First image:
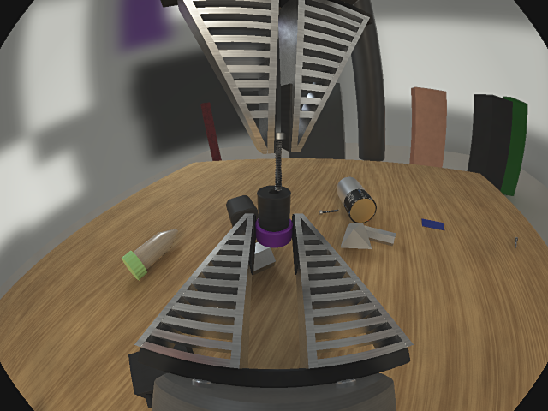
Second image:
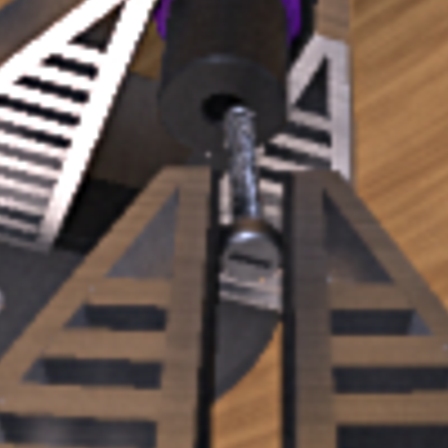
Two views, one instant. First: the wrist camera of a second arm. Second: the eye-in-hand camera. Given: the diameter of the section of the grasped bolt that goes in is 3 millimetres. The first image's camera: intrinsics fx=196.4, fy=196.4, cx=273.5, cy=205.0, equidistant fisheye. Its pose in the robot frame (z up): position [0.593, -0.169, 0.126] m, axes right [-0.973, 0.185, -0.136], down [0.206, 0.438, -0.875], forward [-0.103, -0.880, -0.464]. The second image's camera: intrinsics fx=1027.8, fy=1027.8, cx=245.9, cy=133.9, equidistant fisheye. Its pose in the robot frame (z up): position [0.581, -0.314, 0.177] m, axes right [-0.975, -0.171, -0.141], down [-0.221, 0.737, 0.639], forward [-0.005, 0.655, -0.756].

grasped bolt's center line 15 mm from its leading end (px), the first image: (278, 153)
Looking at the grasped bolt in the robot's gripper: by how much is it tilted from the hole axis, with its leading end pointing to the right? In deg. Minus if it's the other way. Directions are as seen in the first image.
0
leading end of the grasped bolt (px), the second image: (239, 118)
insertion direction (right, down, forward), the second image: [0.02, -0.69, 0.72]
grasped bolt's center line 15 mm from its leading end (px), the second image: (246, 202)
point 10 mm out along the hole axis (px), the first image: (274, 168)
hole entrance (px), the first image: (274, 191)
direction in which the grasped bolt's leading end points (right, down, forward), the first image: [0.01, 0.96, 0.29]
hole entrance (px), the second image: (222, 110)
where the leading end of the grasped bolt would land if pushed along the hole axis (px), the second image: (239, 114)
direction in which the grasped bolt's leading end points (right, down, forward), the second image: [-0.05, -0.54, 0.84]
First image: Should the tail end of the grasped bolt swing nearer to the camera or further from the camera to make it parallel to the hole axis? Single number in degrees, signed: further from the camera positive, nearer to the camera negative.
-12
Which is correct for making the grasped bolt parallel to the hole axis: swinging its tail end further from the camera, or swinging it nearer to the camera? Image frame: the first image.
nearer
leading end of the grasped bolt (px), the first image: (278, 189)
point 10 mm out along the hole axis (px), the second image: (219, 178)
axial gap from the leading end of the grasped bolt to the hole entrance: 0.6 mm
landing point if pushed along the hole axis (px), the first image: (278, 191)
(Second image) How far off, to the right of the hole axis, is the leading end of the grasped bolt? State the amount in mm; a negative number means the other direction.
1.8
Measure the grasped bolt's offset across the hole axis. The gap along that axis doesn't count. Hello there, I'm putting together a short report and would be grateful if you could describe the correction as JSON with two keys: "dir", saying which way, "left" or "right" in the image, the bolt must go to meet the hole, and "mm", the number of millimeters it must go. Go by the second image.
{"dir": "left", "mm": 1.8}
